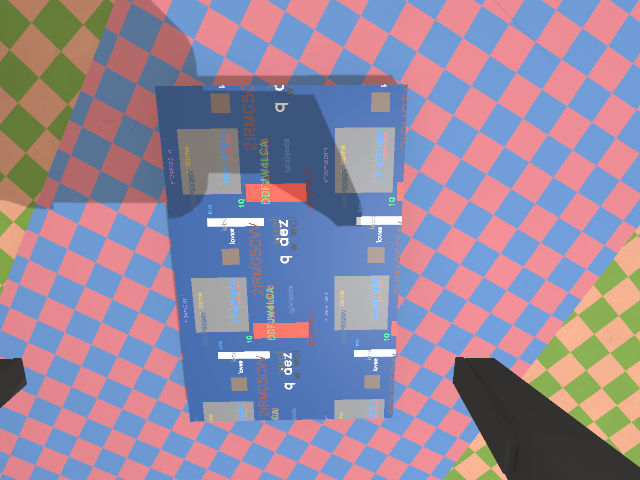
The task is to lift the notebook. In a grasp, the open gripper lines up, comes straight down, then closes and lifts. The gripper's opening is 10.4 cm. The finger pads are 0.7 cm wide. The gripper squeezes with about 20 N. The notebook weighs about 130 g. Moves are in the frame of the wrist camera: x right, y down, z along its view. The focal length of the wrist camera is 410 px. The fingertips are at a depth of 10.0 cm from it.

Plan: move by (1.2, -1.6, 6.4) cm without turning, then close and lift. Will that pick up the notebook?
No
